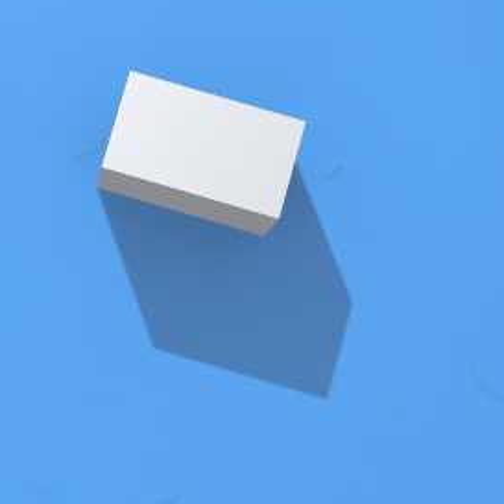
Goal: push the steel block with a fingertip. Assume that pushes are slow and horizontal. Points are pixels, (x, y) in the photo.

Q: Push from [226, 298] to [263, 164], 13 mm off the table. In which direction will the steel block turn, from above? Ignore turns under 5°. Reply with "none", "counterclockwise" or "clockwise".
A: counterclockwise
